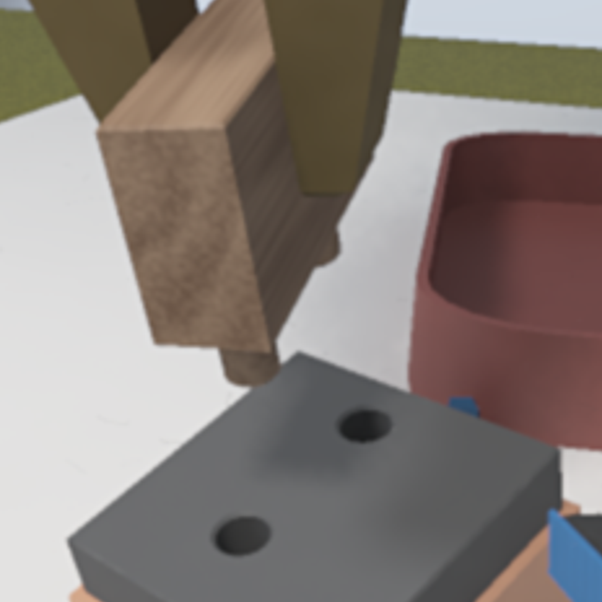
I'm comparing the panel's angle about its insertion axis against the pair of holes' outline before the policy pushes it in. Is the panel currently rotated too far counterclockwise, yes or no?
Yes.

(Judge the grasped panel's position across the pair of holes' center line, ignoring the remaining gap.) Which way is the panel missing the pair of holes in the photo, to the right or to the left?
It's missing it to the right.

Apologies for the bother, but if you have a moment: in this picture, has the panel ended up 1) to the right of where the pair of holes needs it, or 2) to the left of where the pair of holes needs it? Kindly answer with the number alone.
1

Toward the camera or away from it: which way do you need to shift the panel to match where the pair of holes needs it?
Toward

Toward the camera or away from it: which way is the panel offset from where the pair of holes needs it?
Away
